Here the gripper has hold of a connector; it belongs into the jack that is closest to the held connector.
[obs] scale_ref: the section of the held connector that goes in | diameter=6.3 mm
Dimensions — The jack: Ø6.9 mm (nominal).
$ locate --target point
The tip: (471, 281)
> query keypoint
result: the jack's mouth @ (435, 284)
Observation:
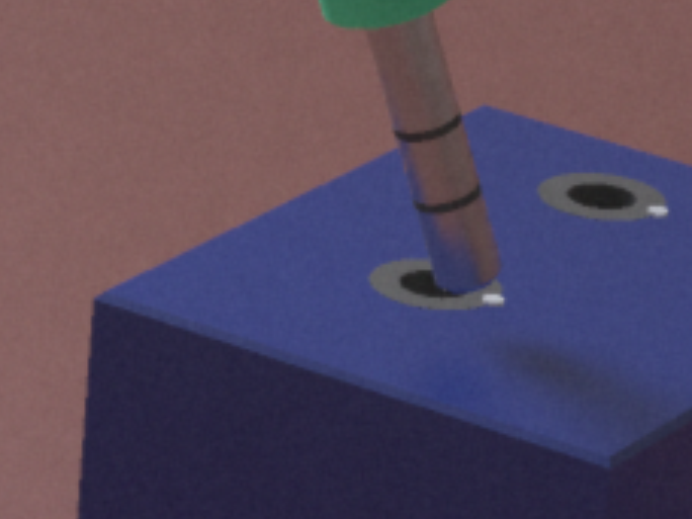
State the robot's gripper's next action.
Swing the connector's back end 18.5° right and 6.6° farther from the camera, pivoting on its tip. Move the connector 3 mm left and 10 mm farther from the camera. Then slide it straight in.
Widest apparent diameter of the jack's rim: 73 px
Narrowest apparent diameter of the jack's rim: 27 px
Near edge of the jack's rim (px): (434, 298)
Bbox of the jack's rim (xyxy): [398, 270, 472, 298]
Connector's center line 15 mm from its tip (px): (431, 139)
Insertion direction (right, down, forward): [-0.05, 0.94, 0.33]
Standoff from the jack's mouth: 5 mm
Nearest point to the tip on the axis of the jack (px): (439, 237)
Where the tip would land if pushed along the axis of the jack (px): (466, 328)
